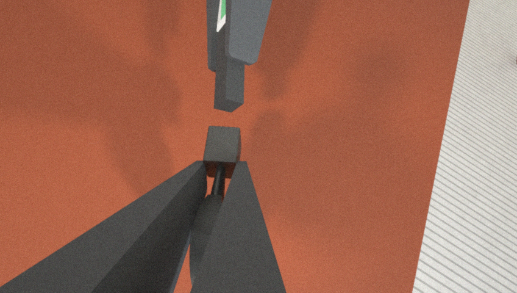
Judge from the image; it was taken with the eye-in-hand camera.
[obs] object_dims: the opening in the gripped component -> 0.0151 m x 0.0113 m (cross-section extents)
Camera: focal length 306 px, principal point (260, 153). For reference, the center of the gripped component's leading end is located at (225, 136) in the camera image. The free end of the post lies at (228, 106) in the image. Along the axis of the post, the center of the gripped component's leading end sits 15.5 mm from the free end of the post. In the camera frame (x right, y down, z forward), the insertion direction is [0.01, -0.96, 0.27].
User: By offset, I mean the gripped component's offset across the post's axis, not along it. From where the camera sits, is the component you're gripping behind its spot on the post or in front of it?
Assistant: Behind
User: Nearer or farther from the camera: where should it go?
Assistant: nearer
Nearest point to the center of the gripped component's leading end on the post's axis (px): (227, 133)
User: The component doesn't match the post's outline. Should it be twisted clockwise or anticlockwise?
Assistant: clockwise
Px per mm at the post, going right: 1.8
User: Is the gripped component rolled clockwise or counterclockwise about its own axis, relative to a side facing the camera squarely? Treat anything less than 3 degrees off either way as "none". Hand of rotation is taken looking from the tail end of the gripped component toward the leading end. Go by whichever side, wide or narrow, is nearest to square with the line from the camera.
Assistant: Counterclockwise
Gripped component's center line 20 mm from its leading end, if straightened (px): (224, 172)
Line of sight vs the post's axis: 66 degrees
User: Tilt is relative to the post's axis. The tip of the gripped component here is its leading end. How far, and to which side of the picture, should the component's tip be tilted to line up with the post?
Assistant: 5° to the left
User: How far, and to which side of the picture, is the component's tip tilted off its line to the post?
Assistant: 5° to the right
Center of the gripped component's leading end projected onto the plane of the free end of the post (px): (227, 110)
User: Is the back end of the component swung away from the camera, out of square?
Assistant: No
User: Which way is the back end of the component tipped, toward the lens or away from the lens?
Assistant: Toward the lens
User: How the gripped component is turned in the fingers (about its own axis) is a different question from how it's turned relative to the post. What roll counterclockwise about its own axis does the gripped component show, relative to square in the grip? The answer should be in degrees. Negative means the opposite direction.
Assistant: 0
